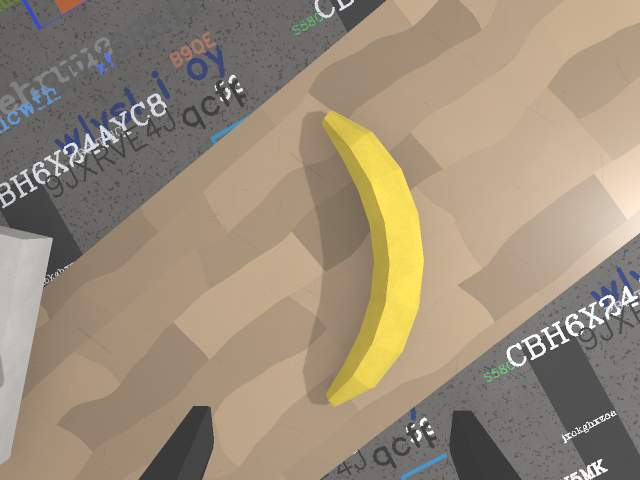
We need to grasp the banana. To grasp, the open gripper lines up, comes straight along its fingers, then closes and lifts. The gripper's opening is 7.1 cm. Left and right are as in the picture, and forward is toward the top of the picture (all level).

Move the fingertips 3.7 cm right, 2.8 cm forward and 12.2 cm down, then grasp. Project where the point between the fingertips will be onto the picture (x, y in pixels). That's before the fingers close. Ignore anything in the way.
(393, 277)

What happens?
It's held firmly, and lifts cleanly.

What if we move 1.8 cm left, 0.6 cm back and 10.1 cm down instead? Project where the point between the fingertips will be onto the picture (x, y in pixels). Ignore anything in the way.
(298, 344)

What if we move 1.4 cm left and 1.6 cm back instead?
(284, 476)
